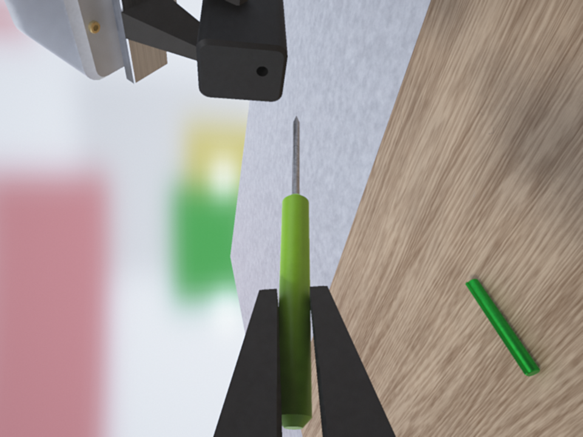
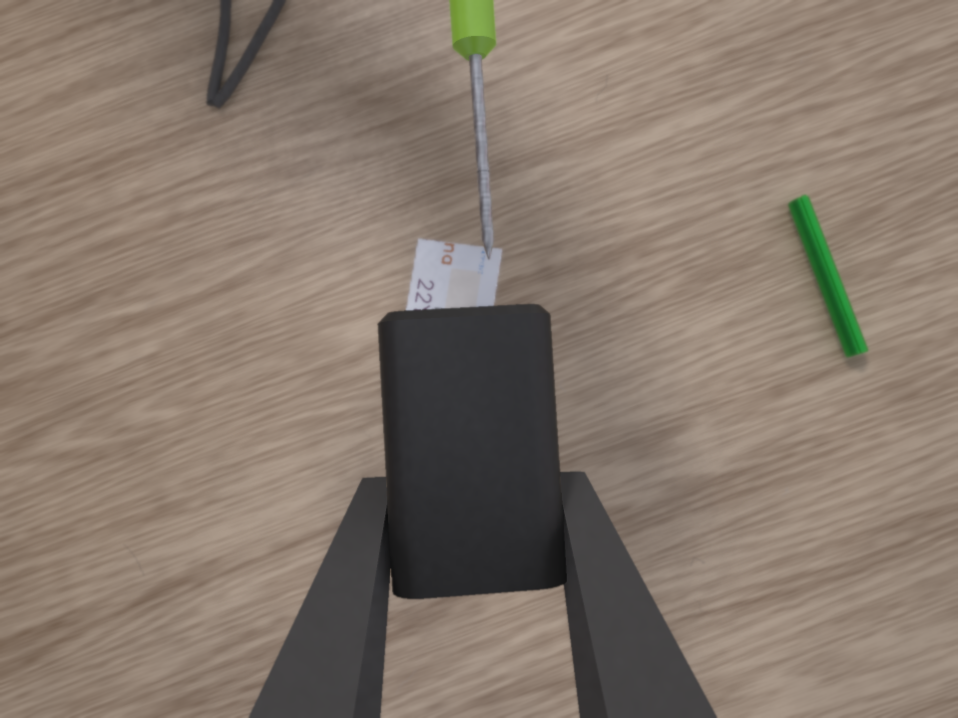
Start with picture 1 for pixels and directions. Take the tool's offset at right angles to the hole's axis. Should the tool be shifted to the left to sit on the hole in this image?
Yes

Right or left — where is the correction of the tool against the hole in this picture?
Left

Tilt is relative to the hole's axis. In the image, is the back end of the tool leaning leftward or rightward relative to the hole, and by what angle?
Leftward, 4°

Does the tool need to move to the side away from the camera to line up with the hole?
No

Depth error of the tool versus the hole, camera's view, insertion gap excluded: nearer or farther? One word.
farther

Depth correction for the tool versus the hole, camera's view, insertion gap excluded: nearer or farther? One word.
nearer
